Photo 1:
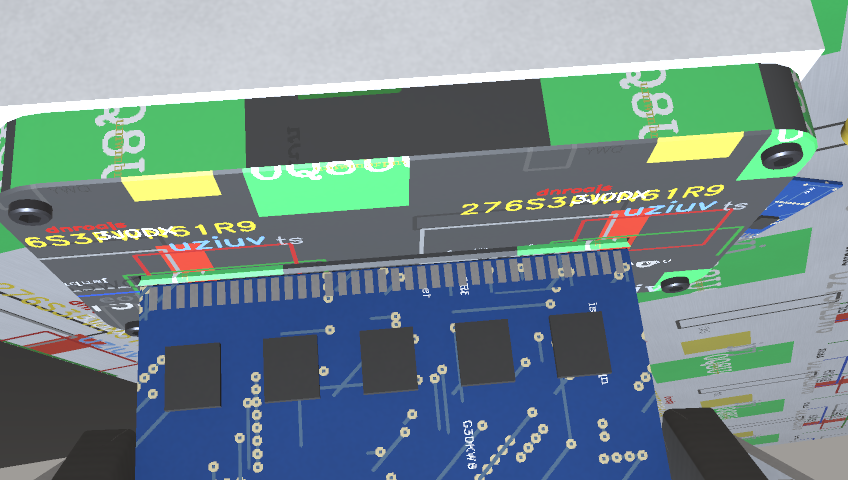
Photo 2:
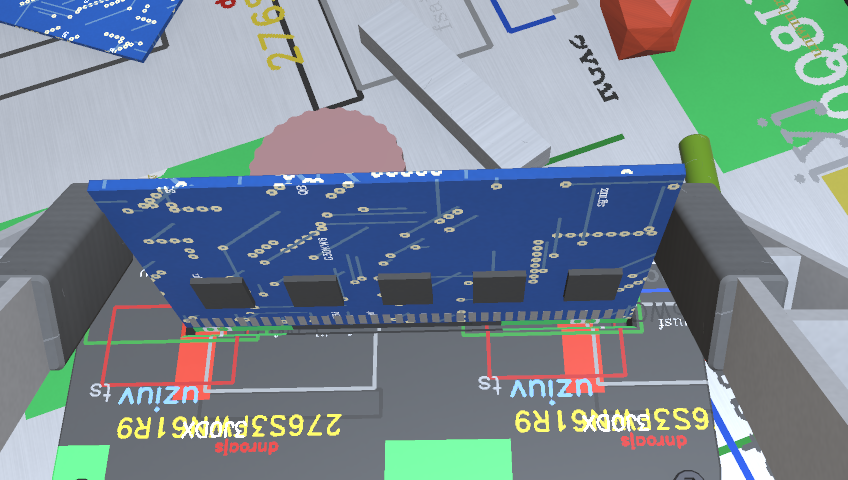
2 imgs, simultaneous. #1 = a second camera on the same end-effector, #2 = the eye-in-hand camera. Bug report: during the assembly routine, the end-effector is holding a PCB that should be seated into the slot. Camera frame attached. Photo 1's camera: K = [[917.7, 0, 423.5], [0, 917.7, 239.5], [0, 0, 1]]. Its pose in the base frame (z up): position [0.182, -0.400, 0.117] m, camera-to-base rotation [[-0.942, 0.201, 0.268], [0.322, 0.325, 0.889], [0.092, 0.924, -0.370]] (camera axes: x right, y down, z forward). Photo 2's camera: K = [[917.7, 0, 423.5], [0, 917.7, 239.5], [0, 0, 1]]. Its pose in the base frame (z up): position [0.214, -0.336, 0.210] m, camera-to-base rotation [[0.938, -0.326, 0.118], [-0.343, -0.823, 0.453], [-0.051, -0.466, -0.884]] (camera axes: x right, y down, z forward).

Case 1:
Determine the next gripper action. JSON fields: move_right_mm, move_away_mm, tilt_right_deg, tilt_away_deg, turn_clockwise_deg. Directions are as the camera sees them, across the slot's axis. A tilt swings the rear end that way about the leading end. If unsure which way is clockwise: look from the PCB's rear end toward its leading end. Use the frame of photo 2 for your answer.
{"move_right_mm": -0.1, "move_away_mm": 0.1, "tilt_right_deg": 0, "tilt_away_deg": 0, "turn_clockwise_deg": 0}
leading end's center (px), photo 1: [387, 268]
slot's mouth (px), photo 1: [387, 261]
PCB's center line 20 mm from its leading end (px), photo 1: [397, 398]
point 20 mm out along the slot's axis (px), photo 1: [398, 390]
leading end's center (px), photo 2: [406, 319]
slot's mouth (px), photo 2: [406, 321]
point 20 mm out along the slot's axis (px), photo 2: [397, 269]
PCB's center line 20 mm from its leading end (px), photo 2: [397, 266]
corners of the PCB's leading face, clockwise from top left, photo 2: [197, 319], [620, 310], [621, 319], [195, 327]
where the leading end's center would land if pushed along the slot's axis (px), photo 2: [407, 321]
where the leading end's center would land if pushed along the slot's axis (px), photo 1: [386, 261]

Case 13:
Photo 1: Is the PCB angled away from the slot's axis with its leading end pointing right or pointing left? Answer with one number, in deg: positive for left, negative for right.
-0.1
